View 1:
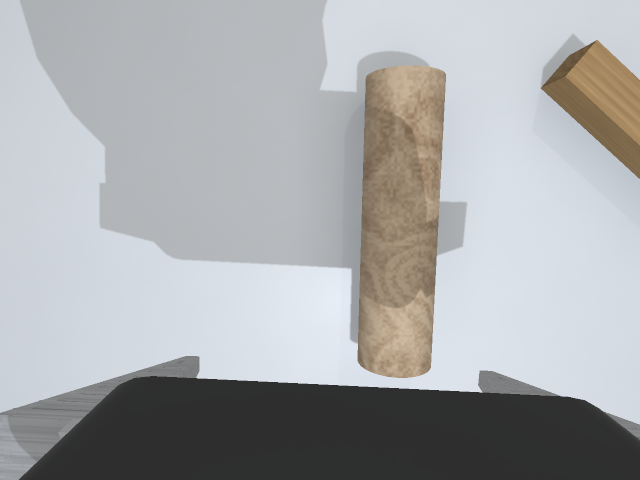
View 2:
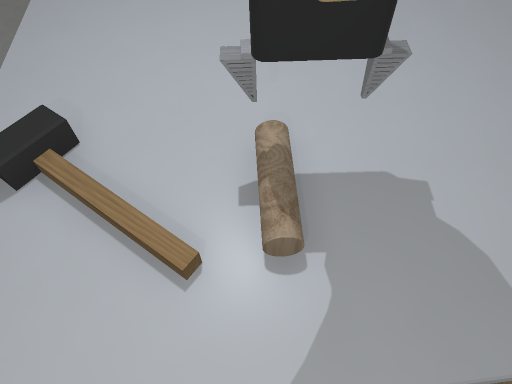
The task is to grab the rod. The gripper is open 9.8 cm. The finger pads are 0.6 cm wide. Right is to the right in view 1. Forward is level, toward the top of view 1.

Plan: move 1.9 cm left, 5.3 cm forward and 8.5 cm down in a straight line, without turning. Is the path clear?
No
